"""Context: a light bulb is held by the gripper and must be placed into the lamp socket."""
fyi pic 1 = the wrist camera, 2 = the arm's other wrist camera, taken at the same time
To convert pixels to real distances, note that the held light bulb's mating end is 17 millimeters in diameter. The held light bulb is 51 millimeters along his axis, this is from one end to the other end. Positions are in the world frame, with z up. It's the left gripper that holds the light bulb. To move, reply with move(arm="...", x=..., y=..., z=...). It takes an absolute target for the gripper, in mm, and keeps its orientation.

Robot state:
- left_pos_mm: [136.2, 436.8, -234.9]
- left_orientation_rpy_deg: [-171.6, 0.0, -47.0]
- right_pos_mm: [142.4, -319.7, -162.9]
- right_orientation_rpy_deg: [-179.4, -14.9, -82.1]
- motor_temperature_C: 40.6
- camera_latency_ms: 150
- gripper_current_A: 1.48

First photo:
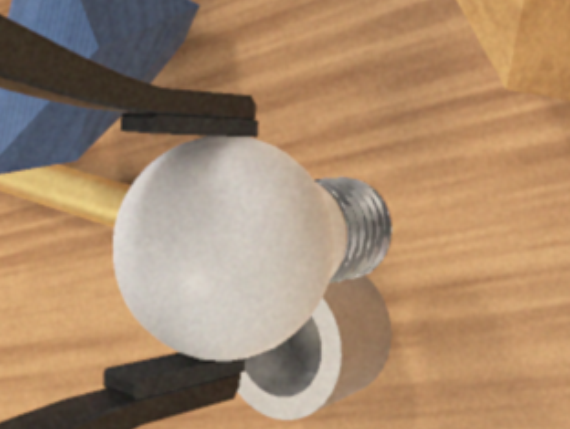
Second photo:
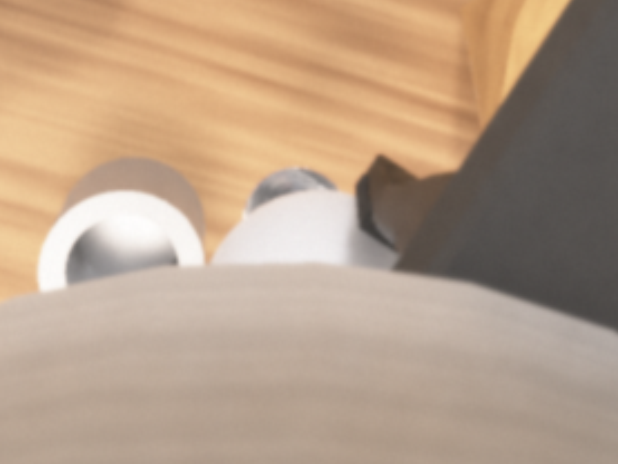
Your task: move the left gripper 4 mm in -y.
move(arm="left", x=136.2, y=432.8, z=-234.9)
